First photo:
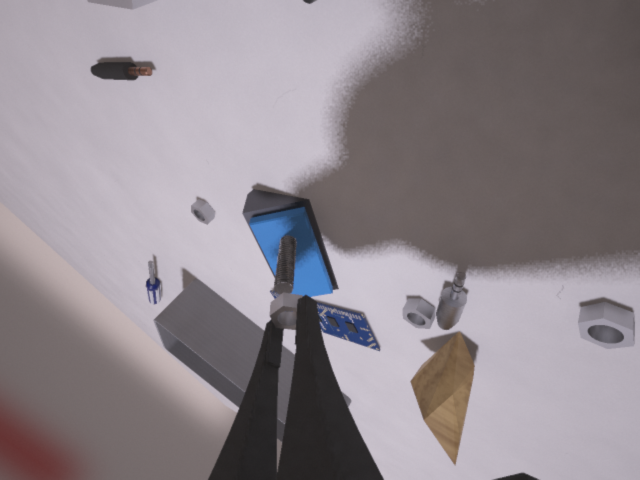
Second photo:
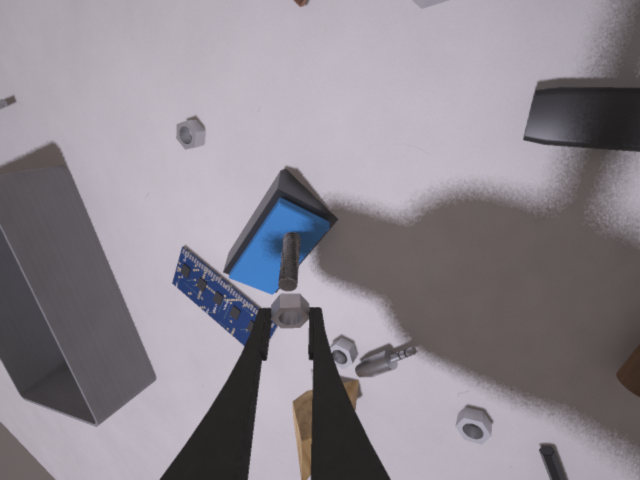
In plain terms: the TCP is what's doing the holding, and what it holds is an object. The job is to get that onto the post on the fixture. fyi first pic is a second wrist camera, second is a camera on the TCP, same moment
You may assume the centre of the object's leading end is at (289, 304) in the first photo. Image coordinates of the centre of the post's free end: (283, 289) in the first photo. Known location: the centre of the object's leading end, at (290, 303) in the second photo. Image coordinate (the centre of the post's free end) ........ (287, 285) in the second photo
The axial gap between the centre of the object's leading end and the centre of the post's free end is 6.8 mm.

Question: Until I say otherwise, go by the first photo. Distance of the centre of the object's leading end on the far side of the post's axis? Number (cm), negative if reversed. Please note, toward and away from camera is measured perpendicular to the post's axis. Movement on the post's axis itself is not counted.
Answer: 0.06
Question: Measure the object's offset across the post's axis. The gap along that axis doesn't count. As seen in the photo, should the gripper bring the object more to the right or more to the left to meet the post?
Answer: It should bring it more to the left.
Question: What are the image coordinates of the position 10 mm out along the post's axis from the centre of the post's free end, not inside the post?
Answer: (281, 309)
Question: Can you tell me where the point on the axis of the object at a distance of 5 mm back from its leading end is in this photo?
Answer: (289, 314)
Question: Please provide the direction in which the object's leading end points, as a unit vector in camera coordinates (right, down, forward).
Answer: [-0.05, -0.63, 0.78]
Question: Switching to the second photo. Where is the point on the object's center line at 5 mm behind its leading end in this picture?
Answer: (290, 314)
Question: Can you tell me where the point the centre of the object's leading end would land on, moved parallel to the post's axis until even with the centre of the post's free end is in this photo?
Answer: (291, 290)
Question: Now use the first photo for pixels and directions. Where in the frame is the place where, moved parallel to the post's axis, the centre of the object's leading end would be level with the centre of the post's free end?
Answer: (290, 290)
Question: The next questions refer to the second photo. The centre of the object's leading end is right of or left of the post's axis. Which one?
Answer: right
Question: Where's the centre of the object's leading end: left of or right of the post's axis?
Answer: right
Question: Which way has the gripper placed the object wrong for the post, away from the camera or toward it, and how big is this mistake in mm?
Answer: Away from the camera, 2.5 mm.
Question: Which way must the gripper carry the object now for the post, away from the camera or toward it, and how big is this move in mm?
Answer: Toward the camera, 2.5 mm.
